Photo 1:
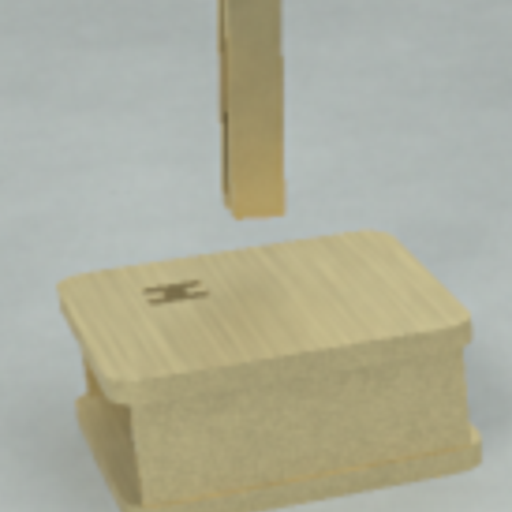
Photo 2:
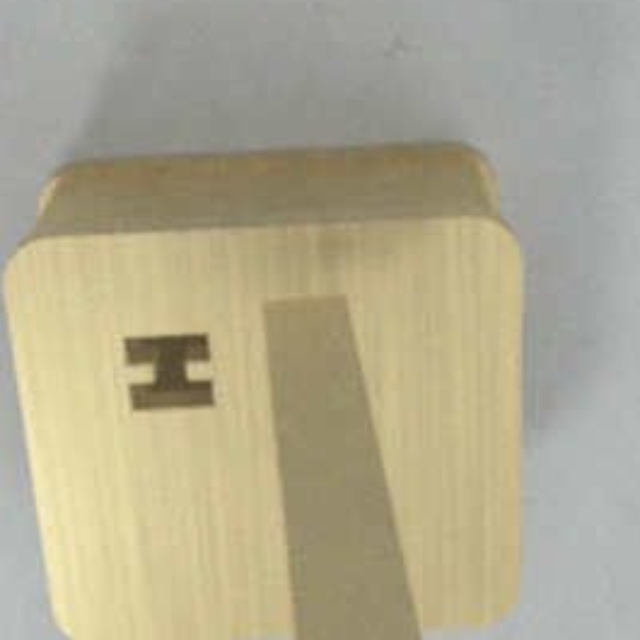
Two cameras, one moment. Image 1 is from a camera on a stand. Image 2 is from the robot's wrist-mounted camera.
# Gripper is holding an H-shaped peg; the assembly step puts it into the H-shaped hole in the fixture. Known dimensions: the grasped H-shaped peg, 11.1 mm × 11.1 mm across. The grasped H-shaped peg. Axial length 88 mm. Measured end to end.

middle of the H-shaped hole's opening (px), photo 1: (174, 291)
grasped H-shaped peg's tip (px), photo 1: (253, 211)
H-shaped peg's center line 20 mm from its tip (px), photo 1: (251, 120)
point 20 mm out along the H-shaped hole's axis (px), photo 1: (162, 199)
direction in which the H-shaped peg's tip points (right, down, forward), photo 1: [-0.07, 0.91, 0.42]
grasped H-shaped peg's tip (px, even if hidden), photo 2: (306, 332)
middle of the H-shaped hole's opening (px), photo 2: (169, 373)
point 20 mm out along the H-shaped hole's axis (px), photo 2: (154, 448)
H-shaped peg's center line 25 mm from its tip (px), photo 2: (323, 438)
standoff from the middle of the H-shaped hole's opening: 11.3 mm
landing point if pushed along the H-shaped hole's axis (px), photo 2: (306, 295)
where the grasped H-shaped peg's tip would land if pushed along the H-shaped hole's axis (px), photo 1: (259, 261)

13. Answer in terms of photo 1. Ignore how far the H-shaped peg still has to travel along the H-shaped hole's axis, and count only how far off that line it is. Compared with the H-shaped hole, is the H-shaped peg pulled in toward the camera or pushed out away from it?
Pushed out

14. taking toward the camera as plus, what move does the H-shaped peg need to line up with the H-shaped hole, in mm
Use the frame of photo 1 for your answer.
+14.7 mm

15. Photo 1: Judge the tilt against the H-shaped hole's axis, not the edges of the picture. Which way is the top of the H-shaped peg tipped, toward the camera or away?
toward

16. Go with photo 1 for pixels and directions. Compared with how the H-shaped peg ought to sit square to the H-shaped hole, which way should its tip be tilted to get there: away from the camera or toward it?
Toward it

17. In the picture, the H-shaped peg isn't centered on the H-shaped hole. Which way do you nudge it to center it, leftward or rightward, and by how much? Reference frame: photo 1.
Leftward, 18.3 mm

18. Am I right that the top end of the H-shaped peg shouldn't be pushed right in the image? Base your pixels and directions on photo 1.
Yes

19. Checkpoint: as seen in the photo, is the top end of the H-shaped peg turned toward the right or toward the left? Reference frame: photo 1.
right

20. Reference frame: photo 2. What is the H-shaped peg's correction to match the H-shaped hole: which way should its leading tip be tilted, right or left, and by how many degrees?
Right, 5 degrees

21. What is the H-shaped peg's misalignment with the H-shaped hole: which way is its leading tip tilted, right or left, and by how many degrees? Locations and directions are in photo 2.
Left, 5 degrees

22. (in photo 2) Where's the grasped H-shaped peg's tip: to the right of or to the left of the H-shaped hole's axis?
right
